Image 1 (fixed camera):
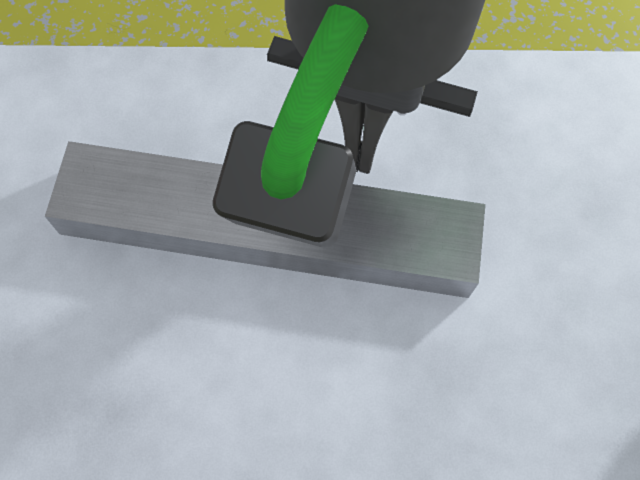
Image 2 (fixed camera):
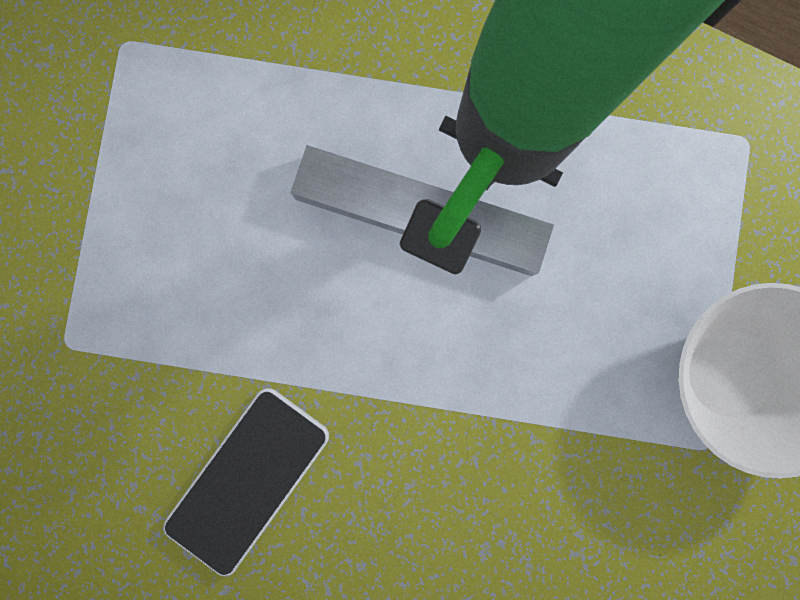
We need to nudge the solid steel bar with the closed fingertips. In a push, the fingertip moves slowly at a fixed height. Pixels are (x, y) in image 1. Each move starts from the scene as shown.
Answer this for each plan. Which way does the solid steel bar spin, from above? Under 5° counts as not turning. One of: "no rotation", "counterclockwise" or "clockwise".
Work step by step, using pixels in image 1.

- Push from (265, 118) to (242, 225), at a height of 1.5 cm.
Center of mass: (268, 219)
Looking along the push, its line passes 1.2 cm right of the center of mass.
Pushing on the right turns it counterclockwise.
Answer: counterclockwise

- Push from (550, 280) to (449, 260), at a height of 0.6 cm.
Center of mass: (268, 219)
Looking along the push, its line passes 0.1 cm left of the center of mass.
That leaves almost no lever to turn it.
Answer: no rotation

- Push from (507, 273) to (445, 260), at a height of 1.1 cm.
Center of mass: (268, 219)
Looking along the push, its line passes 0.1 cm left of the center of mass.
That leaves almost no lever to turn it.
Answer: no rotation
